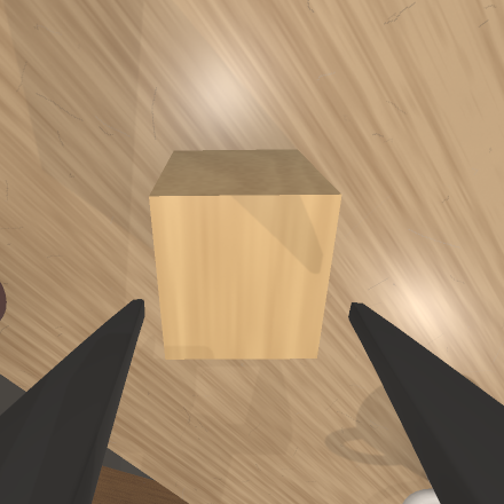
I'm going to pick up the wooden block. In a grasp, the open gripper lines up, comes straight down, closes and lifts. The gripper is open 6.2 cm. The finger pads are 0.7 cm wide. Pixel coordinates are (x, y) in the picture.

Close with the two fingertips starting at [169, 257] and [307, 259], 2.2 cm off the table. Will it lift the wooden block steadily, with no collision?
Yes.
